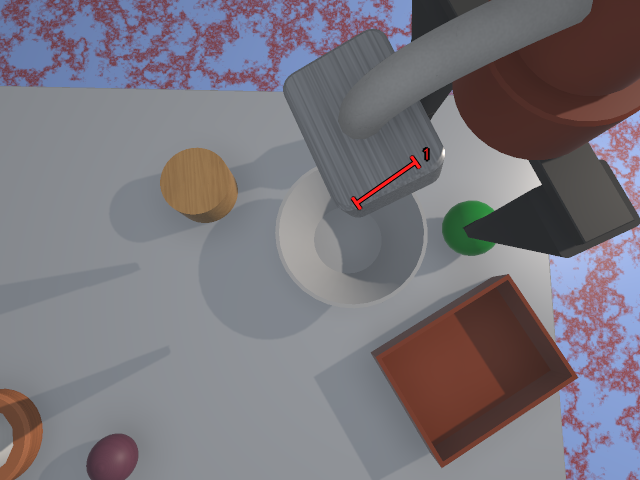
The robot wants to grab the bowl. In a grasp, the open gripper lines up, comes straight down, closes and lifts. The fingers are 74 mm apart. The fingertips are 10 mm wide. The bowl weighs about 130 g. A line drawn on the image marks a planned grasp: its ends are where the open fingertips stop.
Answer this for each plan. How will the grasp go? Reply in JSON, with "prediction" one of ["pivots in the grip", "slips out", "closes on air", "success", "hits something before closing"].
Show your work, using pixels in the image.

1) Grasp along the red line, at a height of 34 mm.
Open fingertips: (356, 203) and (415, 162)
Way in: clear.
The fingers overlap it by 19 mm from their tips.
Width at the pads: 18 mm
Once gripped, the pads press on it about 30° from head-on.
Weight: about 130 g
Center of mass: (349, 236), 64 mm horizontally from the middle of where it's gripped
That's more twist than the pads can resist.
Answer: {"prediction": "pivots in the grip"}
